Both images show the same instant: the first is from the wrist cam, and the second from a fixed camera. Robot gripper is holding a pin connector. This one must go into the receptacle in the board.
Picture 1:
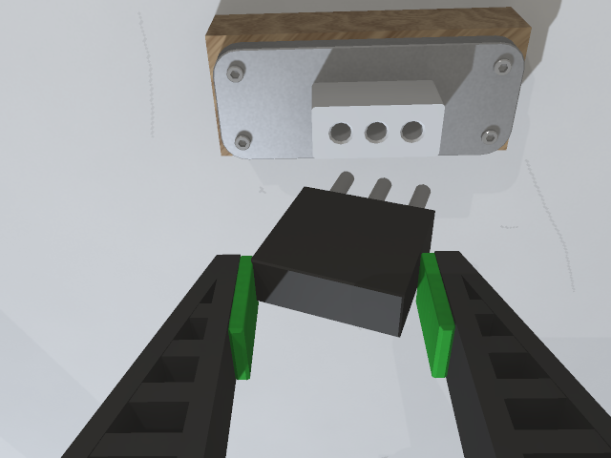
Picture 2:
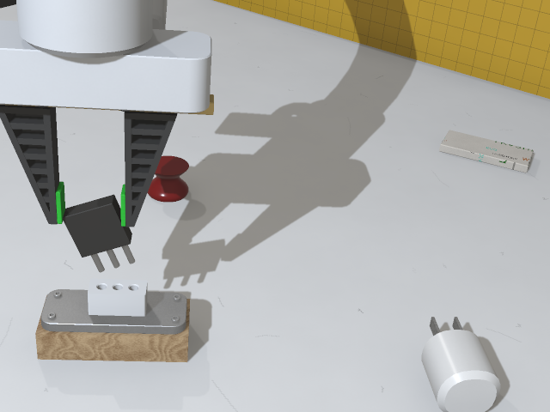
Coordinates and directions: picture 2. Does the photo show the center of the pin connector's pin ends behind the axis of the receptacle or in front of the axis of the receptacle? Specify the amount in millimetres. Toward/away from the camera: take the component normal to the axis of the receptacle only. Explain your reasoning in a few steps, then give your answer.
Picture 2: tip at (117,266), receptacle at (117,286)
Picture 1: tip at (384,184), receptacle at (376,132)
Let g be the gap along the axis, d the offset away from picture 2's camera, and s the offset to the right in picture 2
s ≈ -0.2 mm
In picture 2 it looks 10.2 mm out along the axis: 0.8 g + 0.59 d = 10.2
In picture 1 it looks 10.7 mm out along the axis: 0.46 g - 0.88 d + 0.09 s = 10.7
Solving: g = 15.7 mm, d = -4.0 mm
Answer: 4.0 mm in front
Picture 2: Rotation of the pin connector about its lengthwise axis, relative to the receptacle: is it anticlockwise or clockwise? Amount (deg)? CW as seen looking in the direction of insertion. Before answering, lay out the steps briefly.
Across its tip, its midline runs from (99,271) to (135,261)
Matched to the receptacle, that would run from (99,271) to (135,261)
So it's rolled about 0°
Answer: 0°
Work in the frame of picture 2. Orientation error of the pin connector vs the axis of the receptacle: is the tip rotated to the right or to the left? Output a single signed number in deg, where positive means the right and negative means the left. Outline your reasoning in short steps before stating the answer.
Tip at (117,266)
30 mm back along its center line: (93,216)
If it were straight, that would be at (116,214)
The difference has a component of 22.7 px to the left
At about 2.15 px/mm, that's 22.7 / 2.15 = 10.6 mm
Its rear end leans asin(10.6 / 30) = 21° that way, so its tip points to the right
Answer: 21
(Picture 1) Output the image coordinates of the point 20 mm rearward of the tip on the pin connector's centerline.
(354,239)
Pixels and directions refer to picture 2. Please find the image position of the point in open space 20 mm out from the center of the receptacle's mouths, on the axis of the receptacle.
(117,254)
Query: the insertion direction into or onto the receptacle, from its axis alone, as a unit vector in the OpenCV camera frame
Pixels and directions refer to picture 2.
[-0.08, 0.86, 0.51]
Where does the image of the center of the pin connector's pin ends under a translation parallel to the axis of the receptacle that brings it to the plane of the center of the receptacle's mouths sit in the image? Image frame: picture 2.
(117,291)
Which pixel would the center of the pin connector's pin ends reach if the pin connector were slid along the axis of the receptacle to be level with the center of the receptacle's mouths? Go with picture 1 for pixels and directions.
(377,147)
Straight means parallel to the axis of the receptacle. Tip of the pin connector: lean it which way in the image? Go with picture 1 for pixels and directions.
Left
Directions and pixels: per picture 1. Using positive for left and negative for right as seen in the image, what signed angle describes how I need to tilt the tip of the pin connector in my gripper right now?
20°
